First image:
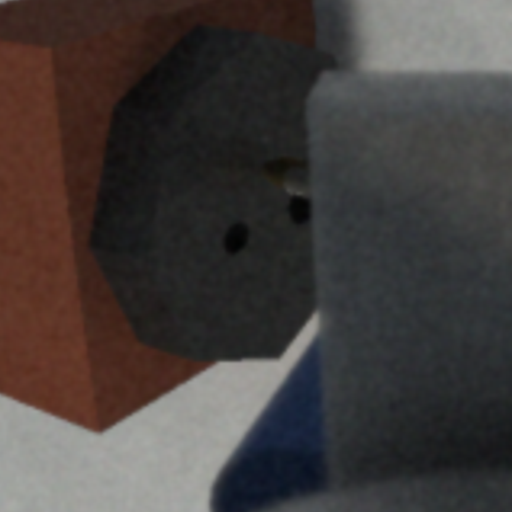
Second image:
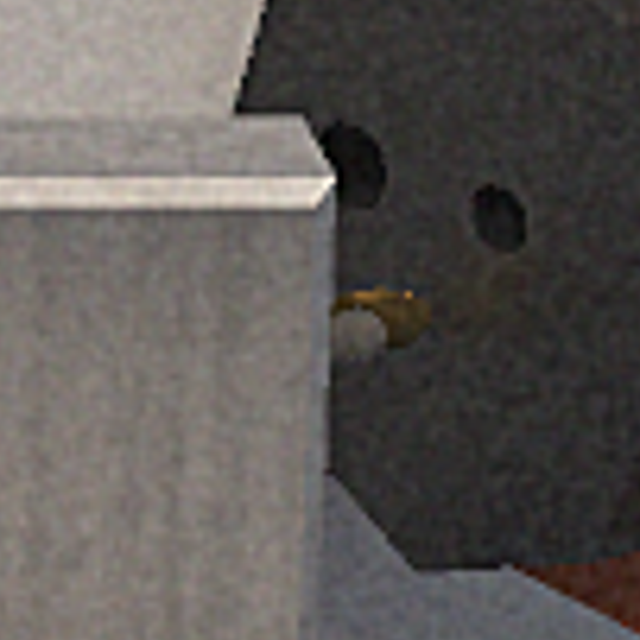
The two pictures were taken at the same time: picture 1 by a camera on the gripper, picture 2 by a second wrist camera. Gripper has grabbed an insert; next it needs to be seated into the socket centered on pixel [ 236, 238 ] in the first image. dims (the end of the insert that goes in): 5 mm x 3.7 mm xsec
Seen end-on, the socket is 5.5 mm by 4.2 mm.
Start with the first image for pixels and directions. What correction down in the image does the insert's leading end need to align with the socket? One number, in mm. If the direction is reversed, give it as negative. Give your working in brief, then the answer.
Tip at (267, 168), socket at (236, 238)
Gap along the axis ≈ 0.7 mm
Pushed straight in, it lands at (263, 167)
Its miss has a component of 74.9 px up in the image
Scale that way ≈ 7.32 px/mm
Offset = 74.9 / 7.32 = 10.2 mm
=> 10.2
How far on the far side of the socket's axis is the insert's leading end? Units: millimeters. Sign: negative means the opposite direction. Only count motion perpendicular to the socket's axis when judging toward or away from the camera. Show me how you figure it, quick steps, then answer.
The first image: tip at (267, 168), socket at (236, 238)
The second image: tip at (419, 312), socket at (498, 218)
Let g be the gap along the axis, d the offset away from the first image's camera, and s the offset downward in the first image
s ≈ -10.2 mm
In the first image it looks 1.9 mm out along the axis: 0.79 g + 0.61 d + 0.02 s = 1.9
In the second image it looks 5.3 mm across the axis (down is positive): -0.72 d - 0.69 s = 5.3
Solving: g = 0.8 mm, d = 2.4 mm
=> 2.4
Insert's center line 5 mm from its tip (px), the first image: (296, 174)
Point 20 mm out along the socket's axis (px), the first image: (357, 267)
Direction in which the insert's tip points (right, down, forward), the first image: [-0.87, -0.11, 0.47]
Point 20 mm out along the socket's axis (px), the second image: (243, 263)
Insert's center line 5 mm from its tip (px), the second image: (360, 324)
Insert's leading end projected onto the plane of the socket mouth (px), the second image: (427, 311)
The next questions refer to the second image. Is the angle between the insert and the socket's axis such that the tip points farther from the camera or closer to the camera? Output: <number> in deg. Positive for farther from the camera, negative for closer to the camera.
1
